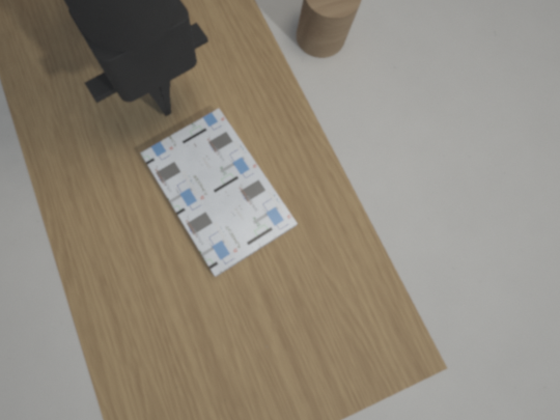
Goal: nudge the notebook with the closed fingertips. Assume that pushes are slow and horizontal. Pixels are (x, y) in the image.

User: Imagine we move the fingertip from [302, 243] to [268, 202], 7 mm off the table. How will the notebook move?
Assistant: It slides, and turns counterclockwise by about 10° (seen from above).
